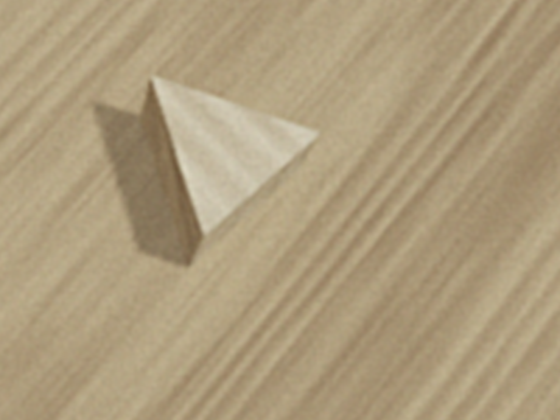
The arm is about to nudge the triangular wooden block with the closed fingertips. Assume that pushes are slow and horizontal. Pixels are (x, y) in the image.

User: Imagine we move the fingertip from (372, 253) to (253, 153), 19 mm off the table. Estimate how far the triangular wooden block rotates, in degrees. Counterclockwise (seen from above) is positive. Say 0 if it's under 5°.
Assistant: 27
